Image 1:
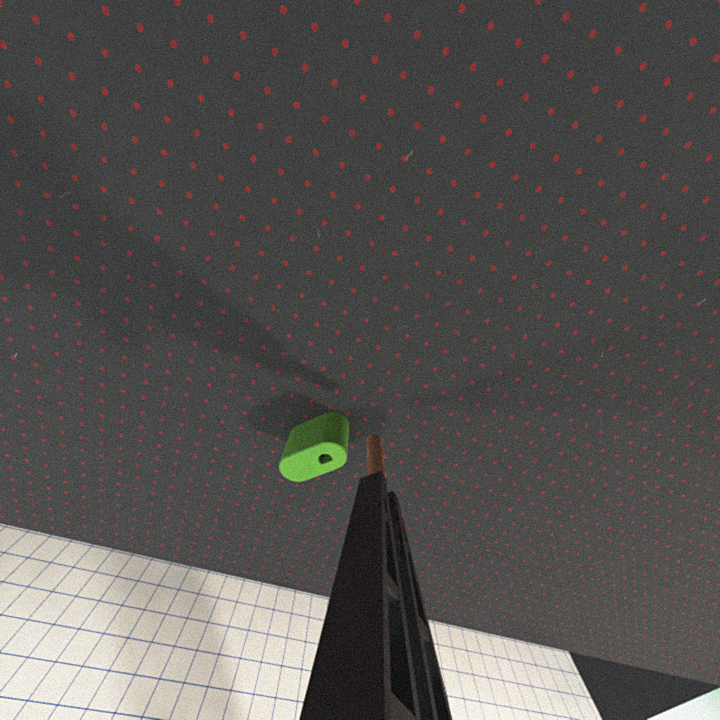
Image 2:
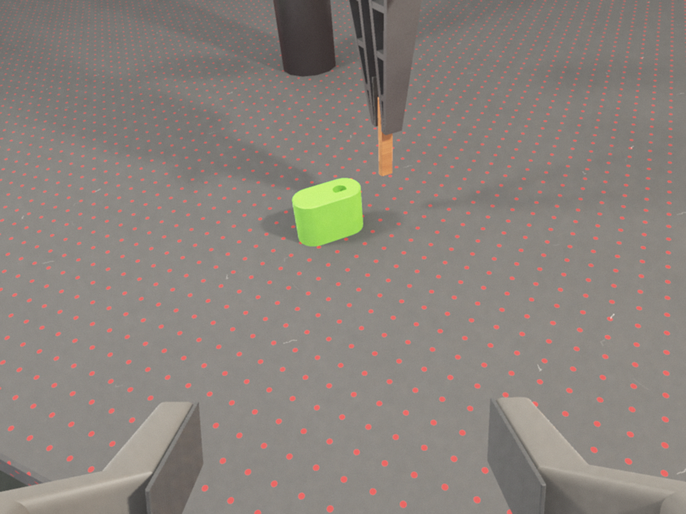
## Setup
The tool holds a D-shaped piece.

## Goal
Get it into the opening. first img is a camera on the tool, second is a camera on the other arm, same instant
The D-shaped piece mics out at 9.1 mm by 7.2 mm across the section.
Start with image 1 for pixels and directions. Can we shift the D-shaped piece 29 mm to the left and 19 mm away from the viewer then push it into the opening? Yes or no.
No. Swing the D-shaped piece's rear end 2° toward the viewer, pivoting on its tip. Then make that move, and guide it straight in.
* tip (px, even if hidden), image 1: (373, 439)
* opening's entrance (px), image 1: (325, 459)
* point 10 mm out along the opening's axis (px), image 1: (323, 471)
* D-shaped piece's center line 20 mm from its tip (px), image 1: (375, 465)
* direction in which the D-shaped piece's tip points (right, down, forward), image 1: [-0.01, -0.45, 0.89]
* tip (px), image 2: (385, 173)
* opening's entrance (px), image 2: (339, 189)
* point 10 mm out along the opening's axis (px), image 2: (338, 176)
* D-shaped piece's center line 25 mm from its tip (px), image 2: (385, 141)
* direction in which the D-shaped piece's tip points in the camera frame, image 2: [0.06, 0.73, 0.68]
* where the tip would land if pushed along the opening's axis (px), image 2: (385, 173)
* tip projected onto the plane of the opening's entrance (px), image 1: (373, 438)
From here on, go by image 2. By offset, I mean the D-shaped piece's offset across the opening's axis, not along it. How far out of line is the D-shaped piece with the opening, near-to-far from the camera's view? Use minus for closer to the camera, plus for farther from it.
+15 mm
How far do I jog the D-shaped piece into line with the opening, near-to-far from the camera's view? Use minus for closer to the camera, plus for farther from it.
-15 mm
